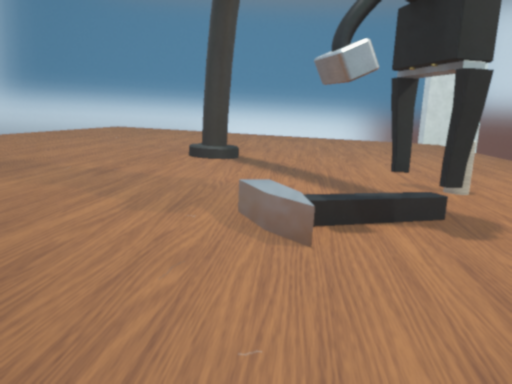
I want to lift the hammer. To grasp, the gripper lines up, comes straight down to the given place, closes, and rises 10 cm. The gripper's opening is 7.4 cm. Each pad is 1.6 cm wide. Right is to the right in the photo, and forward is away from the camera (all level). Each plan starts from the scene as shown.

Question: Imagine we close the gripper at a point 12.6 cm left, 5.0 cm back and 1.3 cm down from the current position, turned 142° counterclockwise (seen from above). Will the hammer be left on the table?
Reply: No

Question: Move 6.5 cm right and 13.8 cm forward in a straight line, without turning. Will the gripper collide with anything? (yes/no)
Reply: no

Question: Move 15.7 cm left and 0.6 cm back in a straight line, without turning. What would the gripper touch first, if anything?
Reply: Nothing

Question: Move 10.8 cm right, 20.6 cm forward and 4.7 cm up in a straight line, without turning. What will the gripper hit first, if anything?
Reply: Nothing
